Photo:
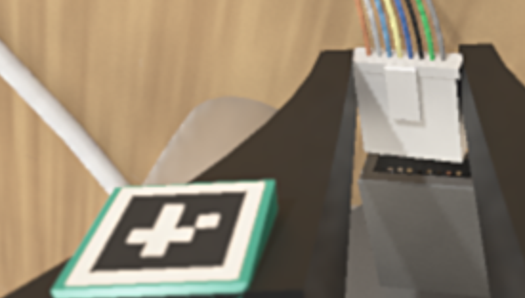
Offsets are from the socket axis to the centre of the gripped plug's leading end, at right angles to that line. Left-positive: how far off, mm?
1.0 mm
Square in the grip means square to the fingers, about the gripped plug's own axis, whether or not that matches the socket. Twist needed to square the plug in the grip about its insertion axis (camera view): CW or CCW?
CCW
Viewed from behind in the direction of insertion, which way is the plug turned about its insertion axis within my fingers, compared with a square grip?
Clockwise
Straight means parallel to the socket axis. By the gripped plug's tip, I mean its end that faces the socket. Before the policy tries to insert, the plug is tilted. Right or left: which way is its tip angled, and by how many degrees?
Left, 2 degrees
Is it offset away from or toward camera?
Toward
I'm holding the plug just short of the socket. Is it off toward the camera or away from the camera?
It's off toward the camera.
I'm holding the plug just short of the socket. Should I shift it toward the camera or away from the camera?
I should shift it away from the camera.
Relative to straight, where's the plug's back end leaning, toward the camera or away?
It's leaning away from the camera.
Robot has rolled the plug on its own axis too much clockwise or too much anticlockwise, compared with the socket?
clockwise
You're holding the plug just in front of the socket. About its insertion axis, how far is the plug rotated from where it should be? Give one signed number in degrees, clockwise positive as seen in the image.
+4°
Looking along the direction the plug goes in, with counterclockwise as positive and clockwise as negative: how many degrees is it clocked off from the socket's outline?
-4°
